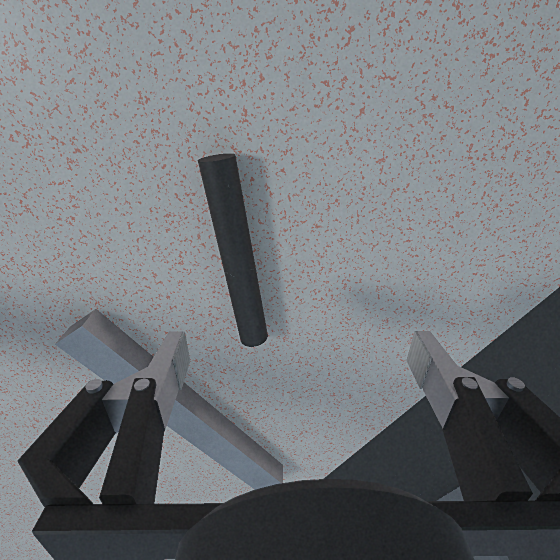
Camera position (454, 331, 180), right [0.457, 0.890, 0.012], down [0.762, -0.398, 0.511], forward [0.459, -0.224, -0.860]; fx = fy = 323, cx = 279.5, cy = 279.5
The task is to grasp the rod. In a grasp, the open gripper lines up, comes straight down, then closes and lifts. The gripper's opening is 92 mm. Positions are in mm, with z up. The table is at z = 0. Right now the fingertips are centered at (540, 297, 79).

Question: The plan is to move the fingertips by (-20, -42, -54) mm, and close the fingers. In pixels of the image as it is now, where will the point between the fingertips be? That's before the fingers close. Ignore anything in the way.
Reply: (209, 282)

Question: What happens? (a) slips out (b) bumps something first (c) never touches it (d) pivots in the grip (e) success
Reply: c

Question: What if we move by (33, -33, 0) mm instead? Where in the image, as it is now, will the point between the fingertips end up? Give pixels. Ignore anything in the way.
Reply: (266, 415)

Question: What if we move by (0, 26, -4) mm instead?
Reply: (356, 317)

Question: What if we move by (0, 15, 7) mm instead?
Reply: (336, 343)

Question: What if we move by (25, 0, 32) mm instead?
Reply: (334, 452)

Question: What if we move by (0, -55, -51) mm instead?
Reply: (210, 319)

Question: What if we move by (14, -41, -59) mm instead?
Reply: (242, 319)

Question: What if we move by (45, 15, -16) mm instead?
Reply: (360, 373)
